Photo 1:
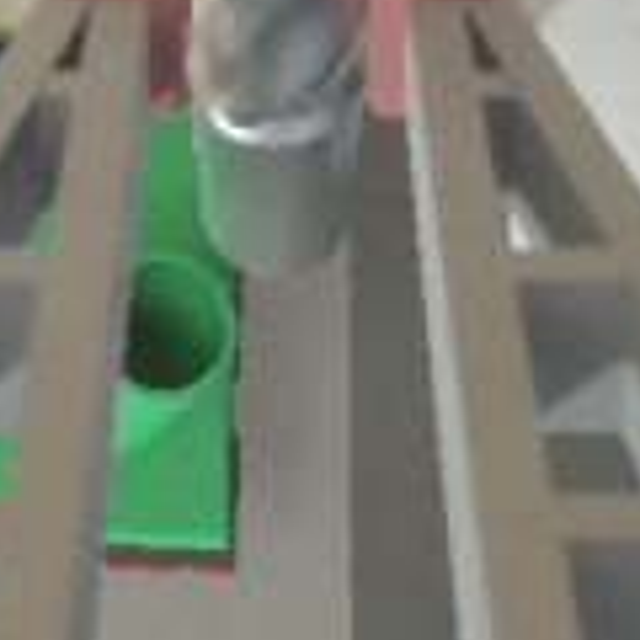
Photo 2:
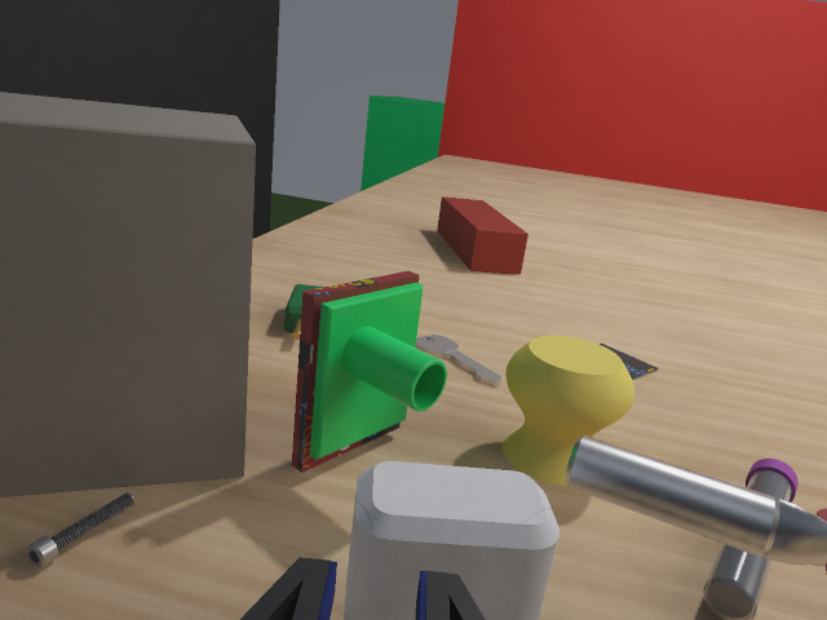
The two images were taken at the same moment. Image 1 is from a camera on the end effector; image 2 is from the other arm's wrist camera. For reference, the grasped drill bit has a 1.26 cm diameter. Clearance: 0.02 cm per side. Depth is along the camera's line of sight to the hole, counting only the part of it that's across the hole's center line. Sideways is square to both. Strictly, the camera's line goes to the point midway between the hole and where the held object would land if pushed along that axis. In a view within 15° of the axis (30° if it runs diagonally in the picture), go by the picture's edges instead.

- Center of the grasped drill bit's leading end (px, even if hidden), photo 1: (276, 208)
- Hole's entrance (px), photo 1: (162, 325)
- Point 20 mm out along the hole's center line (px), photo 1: (210, 277)
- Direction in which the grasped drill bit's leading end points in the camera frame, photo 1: [0.00, 0.36, 0.93]
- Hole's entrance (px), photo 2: (429, 386)
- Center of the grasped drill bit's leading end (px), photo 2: (571, 459)
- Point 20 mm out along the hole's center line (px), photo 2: (488, 416)
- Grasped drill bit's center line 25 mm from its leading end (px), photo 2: (684, 498)
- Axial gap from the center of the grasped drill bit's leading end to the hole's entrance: 4.4 cm
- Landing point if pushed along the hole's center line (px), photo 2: (429, 386)
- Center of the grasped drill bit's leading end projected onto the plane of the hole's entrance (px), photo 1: (162, 324)

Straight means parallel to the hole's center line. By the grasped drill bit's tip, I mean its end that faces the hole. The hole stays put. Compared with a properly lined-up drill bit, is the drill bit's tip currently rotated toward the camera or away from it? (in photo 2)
The tip is rotated 12° toward the camera.

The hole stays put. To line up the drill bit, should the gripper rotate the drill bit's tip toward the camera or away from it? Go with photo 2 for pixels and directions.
Rotate the tip 12° away from the camera.
